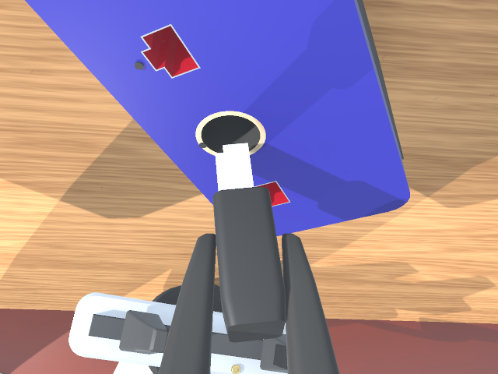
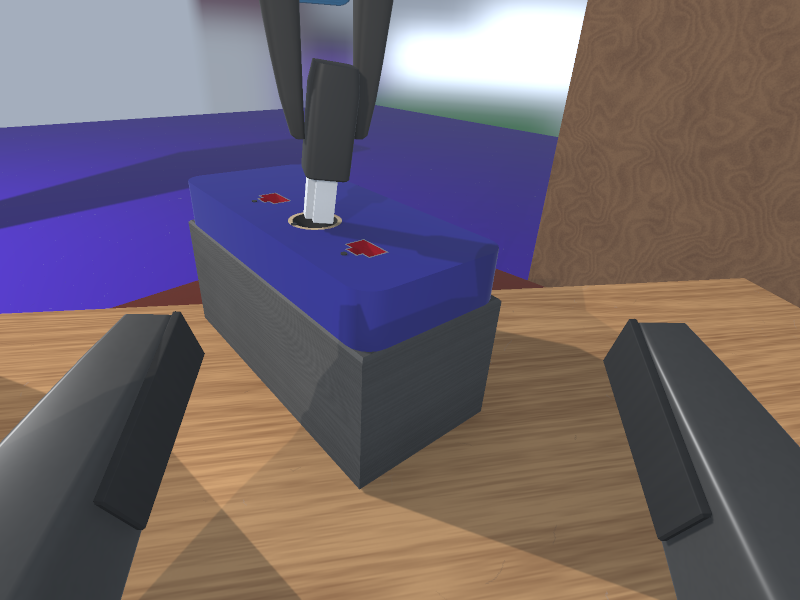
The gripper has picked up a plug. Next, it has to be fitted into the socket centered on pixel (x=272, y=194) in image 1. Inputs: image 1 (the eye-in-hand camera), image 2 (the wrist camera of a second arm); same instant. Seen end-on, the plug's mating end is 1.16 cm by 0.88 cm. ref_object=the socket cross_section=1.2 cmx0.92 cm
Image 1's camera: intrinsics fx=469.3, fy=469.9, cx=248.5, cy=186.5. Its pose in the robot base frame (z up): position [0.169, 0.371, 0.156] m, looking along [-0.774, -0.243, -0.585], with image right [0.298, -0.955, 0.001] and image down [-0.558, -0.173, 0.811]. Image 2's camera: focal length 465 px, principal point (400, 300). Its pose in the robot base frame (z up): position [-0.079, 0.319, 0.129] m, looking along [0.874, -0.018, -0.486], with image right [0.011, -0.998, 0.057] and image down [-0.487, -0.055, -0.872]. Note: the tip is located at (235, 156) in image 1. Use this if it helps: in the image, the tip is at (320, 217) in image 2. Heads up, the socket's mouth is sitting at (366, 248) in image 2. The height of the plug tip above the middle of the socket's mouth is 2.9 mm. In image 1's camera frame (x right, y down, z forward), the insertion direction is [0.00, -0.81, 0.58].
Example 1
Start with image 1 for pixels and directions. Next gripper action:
Swing the plug's tail end 6° left and 3° closer to the camera, pivoting on its tip. Roll it 24° counterclockwise, as seen from its tail end. Move the plug 11 mm right and 22 mm farther from the camera. Then slide it straight in.
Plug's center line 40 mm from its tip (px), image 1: (252, 298)
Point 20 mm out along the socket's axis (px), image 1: (274, 251)
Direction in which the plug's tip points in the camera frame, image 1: [-0.11, -0.84, 0.54]
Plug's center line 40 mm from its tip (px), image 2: (332, 91)
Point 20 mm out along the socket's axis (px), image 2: (367, 184)
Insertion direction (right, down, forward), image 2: [-0.06, 0.87, 0.49]
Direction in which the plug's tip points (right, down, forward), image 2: [-0.17, 0.85, 0.50]
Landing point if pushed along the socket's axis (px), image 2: (320, 225)
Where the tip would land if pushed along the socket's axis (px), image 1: (235, 148)
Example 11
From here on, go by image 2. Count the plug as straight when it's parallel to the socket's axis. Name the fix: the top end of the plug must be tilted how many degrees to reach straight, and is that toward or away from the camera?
2 degrees away from the camera
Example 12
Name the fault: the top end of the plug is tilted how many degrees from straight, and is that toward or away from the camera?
2 degrees toward the camera
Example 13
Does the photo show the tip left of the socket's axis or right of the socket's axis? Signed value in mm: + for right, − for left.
-15
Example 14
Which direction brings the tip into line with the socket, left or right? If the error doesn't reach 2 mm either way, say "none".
Right
